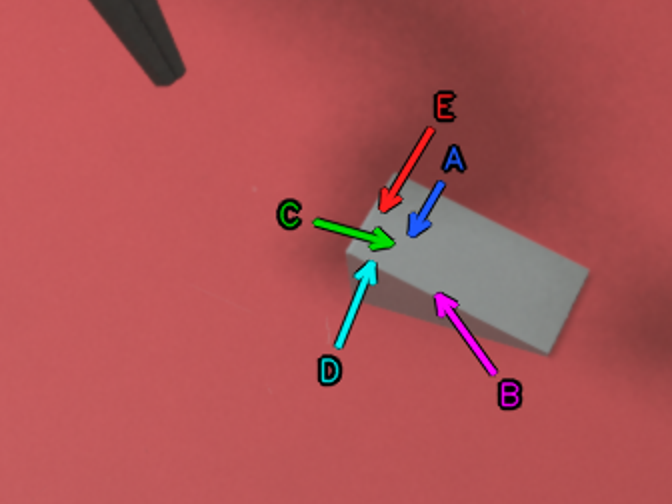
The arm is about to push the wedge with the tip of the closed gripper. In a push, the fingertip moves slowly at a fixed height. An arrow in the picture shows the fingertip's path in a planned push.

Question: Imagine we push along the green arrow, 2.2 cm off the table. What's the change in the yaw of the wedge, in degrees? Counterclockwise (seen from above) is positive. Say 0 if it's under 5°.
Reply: 0
